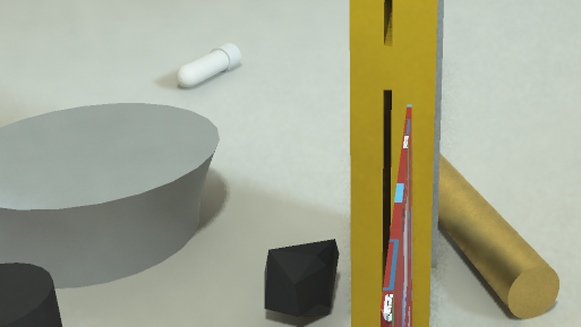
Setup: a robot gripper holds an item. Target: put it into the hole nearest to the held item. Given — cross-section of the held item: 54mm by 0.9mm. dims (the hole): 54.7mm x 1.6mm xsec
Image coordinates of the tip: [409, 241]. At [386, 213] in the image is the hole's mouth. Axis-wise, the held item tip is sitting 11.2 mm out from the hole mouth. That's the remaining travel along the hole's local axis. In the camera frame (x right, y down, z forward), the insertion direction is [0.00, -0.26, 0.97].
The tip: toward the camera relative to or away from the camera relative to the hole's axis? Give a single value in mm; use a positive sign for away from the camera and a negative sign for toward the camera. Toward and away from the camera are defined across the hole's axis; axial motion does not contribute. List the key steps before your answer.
Tip at [409, 241], hole at [386, 213]
Gap along the axis ≈ 11.2 mm
Pushed straight in, it lands at [411, 212]
Its miss has a component of 2.3 px toward the camera
Scale that way ≈ 4.3 px/mm
Offset = 2.3 / 4.3 = 0.5 mm
=> -0.5
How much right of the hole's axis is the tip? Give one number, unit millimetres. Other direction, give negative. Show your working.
Tip at [409, 241], hole at [386, 213]
Gap along the axis ≈ 11.2 mm
Pushed straight in, it lands at [411, 212]
Its miss has a component of 24.2 px right
Scale that way ≈ 4.78 px/mm
Offset = 24.2 / 4.78 = 5.1 mm
=> 5.1
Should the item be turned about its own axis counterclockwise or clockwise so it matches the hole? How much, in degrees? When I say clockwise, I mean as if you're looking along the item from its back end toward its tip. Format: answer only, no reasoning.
clockwise, 1°
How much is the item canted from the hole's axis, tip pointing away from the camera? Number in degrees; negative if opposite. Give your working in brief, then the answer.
If it were straight, the item would be seen about 31° from end-on
It's seen about 21° from end-on
Its back end leans 31 - 21 = 10° toward the camera, so its tip points away from the camera
=> 10
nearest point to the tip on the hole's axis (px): [383, 242]
